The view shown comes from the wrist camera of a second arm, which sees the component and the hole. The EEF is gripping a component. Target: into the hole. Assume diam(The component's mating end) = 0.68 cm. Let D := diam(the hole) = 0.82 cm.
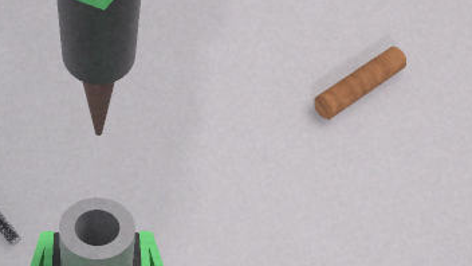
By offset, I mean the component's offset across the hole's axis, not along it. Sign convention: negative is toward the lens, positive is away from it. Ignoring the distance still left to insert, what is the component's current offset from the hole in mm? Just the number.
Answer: 17
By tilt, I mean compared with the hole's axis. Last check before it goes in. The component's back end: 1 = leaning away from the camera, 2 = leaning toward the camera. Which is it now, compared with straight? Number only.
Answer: 2
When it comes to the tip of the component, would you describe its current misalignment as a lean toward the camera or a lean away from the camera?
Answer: Away
